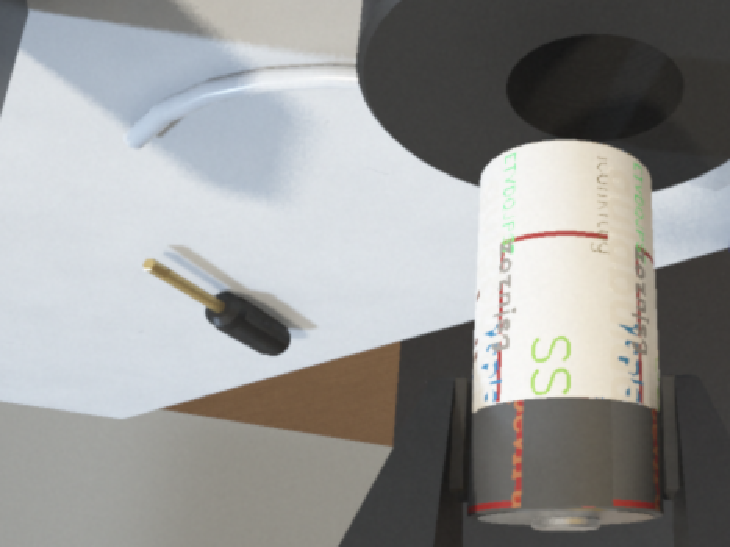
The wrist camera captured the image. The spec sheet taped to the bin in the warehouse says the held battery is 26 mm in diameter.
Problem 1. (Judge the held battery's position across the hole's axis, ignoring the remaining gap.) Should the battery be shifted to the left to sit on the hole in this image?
No
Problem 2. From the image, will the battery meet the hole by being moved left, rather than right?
No
